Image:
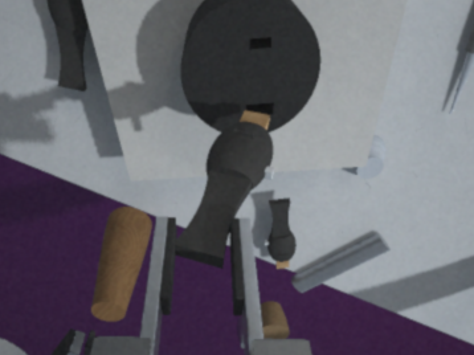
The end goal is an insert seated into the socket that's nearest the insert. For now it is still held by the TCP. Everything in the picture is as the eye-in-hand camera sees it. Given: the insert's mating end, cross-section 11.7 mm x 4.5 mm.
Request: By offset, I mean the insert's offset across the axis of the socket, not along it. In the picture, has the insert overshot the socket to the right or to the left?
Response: It has overshot to the left.

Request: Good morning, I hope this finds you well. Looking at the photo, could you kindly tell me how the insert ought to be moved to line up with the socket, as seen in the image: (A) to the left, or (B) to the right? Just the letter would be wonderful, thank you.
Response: B

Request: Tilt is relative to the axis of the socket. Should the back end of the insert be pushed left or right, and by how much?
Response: Right, 20°

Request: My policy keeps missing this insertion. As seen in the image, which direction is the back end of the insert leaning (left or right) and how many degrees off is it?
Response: Left, 20 degrees

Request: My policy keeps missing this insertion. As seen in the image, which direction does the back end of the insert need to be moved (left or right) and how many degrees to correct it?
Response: Right, 20 degrees

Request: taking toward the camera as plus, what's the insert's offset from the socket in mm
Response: +4 mm

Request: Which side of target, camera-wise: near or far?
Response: Near.

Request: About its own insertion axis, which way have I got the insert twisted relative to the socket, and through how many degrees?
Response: Clockwise, through 6 degrees.

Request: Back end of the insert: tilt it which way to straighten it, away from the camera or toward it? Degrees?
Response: Toward the camera, 3°
